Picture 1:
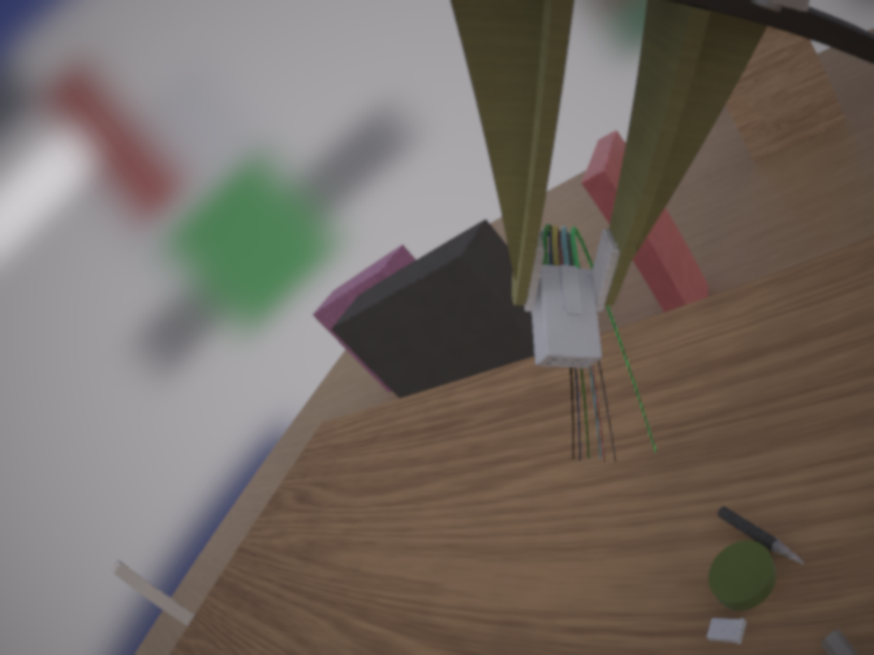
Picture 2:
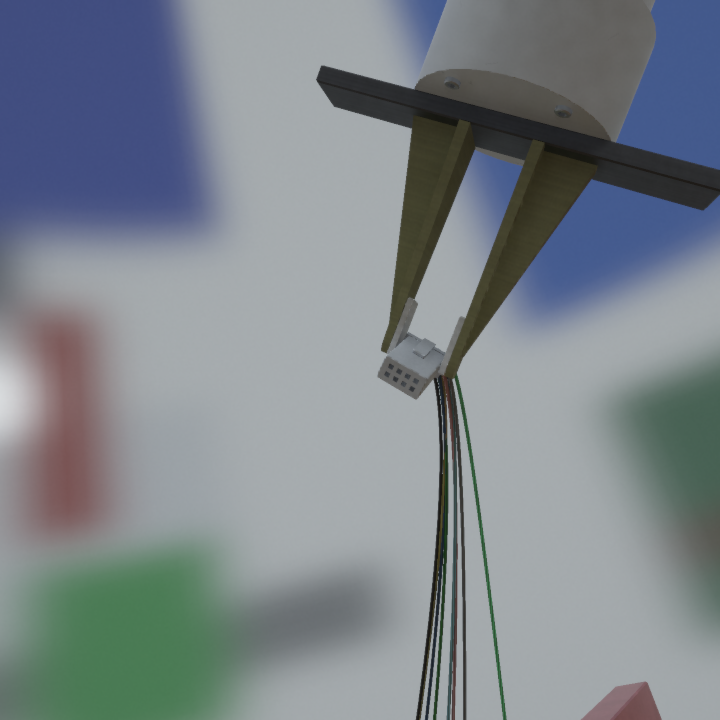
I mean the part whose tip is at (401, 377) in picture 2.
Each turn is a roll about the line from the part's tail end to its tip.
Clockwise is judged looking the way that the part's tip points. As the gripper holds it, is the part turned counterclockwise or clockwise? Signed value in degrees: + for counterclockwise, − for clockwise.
+9.5
